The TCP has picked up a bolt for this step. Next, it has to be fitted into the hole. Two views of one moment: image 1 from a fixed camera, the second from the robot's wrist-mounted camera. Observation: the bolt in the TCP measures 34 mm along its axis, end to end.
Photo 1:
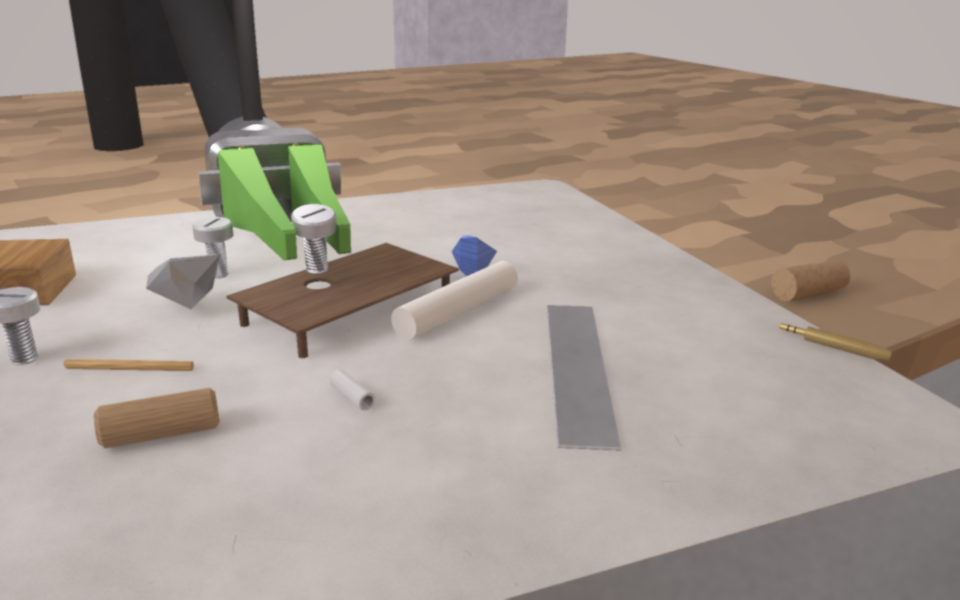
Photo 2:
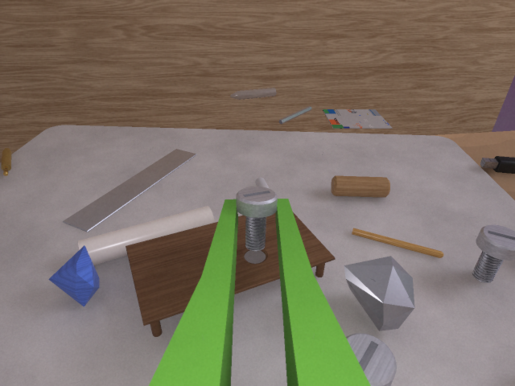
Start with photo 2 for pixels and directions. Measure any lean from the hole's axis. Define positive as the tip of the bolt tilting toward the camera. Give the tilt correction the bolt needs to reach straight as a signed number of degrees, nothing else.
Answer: -9

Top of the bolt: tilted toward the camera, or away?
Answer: Away

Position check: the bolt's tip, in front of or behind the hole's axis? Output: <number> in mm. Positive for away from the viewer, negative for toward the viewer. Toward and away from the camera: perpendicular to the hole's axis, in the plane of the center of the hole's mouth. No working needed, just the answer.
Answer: -1.1

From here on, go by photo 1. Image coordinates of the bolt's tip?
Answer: [316, 269]

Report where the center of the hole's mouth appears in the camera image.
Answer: [318, 283]

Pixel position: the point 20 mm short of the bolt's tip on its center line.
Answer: [315, 236]

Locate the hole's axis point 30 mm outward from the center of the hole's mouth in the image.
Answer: [314, 230]

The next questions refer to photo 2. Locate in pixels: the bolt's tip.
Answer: [255, 246]

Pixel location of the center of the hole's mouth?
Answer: [255, 254]

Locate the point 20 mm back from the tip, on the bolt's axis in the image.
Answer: [256, 215]

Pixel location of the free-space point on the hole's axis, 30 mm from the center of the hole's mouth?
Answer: [255, 214]

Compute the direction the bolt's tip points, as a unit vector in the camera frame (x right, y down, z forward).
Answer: [-0.03, 0.91, 0.41]

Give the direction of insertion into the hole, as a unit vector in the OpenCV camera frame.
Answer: [-0.02, 0.84, 0.55]

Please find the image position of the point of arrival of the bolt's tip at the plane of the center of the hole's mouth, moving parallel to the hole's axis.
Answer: [255, 256]

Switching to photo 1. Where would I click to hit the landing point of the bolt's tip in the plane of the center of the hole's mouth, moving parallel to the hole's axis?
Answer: [317, 282]
